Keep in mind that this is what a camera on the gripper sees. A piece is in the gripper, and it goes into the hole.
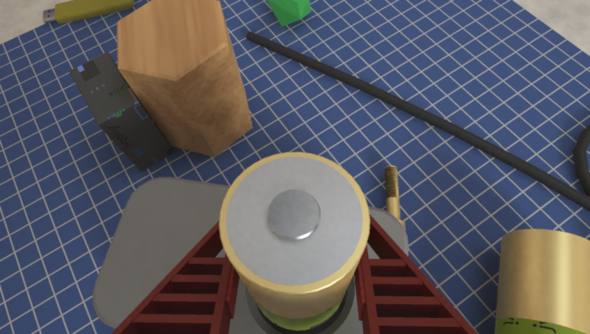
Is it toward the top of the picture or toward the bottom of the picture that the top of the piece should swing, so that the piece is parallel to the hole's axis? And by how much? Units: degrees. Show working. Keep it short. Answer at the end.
Lower end at (298, 281)
50 mm back along its center line: (294, 215)
If it were straight, that would be at (282, 224)
The difference has a component of 8.1 px toward the top of the picture
At about 5.58 px/mm, that's 8.1 / 5.58 = 1.5 mm
Its top leans asin(1.5 / 50) = 2° that way, so its lower end points toward the bottom of the picture
Answer: down, 2°
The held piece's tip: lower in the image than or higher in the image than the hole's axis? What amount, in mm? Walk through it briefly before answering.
Lower end at (298, 281), hole at (299, 284)
Gap along the axis ≈ 2.6 mm
Pushed straight in, it lands at (299, 282)
Its miss has a component of 1.9 px toward the top of the picture
Scale that way ≈ 3.57 px/mm
Offset = 1.9 / 3.57 = 0.5 mm
Answer: higher, 0.5 mm
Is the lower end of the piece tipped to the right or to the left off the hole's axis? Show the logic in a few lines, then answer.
Lower end at (298, 281)
50 mm back along its center line: (294, 215)
If it were straight, that would be at (282, 224)
The difference has a component of 12.0 px to the right
At about 5.84 px/mm, that's 12.0 / 5.84 = 2.1 mm
Its top leans asin(2.1 / 50) = 2° that way, so its lower end points to the left
Answer: left
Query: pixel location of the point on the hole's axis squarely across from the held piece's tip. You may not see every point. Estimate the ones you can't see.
(299, 283)
